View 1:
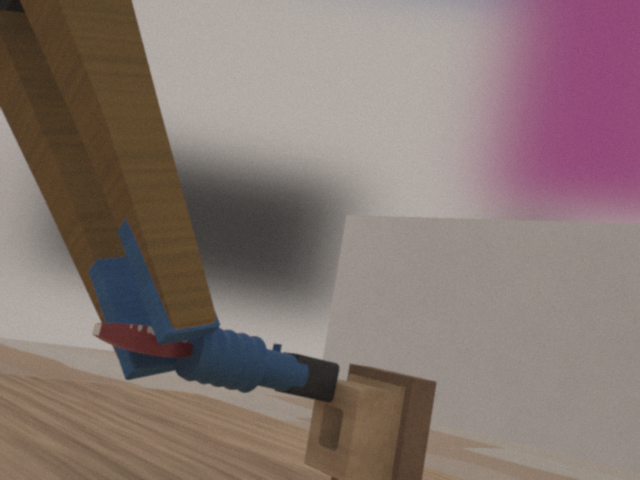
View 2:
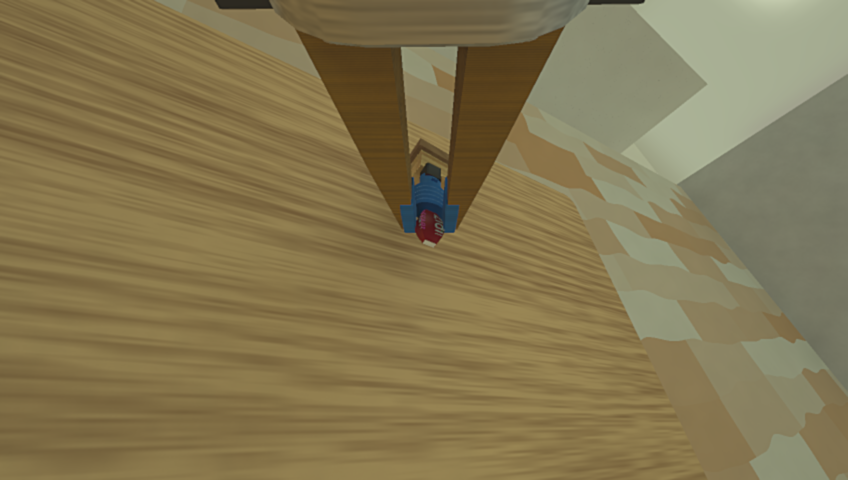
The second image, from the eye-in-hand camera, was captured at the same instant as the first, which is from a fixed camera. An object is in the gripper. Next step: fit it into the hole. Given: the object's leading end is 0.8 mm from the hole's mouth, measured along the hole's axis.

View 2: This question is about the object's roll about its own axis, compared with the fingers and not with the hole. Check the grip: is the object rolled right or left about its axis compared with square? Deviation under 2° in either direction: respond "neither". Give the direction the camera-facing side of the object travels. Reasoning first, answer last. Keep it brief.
Across its tip, its midline runs from (423, 167) to (437, 174)
Square in the fingers, that would run from (422, 171) to (438, 171)
So it's rolled about 29° right
Answer: right
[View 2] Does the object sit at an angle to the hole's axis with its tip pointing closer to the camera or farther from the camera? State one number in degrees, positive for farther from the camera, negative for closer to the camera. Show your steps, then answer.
Tip at (430, 171)
50 mm back along its center line: (429, 222)
If it were straight, that would be at (424, 225)
The difference has a component of 4.0 px closer to the camera
At about 1.29 px/mm, that's 4.0 / 1.29 = 3.1 mm
Its tail end leans asin(3.1 / 50) = 4° that way, so its tip points farther from the camera
Answer: 4
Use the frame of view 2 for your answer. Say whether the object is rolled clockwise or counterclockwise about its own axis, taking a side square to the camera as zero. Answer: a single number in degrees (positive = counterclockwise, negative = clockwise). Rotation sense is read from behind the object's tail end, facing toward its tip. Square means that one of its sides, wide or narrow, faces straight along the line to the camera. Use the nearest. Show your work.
Across its tip, its midline runs from (423, 167) to (437, 174)
Square to the camera, that would run from (422, 171) to (438, 171)
So it's rolled about 28° clockwise
Answer: -28
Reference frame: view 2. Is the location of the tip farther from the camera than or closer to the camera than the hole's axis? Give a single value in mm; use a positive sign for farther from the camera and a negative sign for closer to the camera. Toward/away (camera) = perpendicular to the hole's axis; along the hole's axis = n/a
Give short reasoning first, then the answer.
View 2: tip at (430, 171), hole at (427, 185)
View 1: tip at (327, 382), hole at (330, 427)
Let g be the gap along the axis, d the offset away from view 2's camera, and s the offset to the right in view 2
s ≈ 1.2 mm
In view 2 it looks -9.3 mm out along the axis: 0.62 g + 0.78 d = -9.3
In view 1 it looks 2.2 mm out along the axis: 0.87 g - 0.16 d - 0.46 s = 2.2
Solving: g = 0.8 mm, d = -12.6 mm
Answer: -12.6
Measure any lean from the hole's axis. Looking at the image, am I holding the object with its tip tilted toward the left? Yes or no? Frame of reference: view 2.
Yes
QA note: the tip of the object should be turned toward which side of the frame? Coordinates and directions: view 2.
Right
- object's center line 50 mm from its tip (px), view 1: (160, 343)
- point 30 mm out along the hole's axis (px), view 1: (230, 416)
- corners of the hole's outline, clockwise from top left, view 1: (324, 403), (343, 410), (337, 452), (317, 444)
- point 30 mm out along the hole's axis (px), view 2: (423, 215)
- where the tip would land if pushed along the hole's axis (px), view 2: (430, 170)
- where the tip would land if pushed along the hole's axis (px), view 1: (330, 382)
